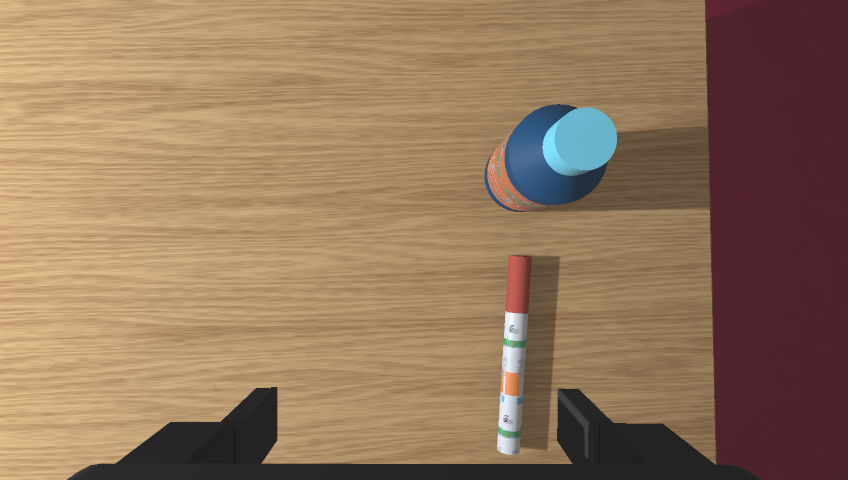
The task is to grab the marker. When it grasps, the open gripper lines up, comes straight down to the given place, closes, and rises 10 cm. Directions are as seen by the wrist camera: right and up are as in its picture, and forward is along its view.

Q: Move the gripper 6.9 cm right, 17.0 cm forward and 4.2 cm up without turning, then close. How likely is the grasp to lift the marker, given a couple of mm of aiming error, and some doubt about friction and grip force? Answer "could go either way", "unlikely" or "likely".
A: could go either way

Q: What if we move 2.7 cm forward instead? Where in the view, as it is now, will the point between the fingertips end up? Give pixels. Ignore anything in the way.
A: (418, 387)

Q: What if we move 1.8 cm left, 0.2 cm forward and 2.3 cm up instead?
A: (366, 344)

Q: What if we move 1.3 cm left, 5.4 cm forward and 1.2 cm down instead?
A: (391, 394)

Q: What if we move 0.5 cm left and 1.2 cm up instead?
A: (403, 377)
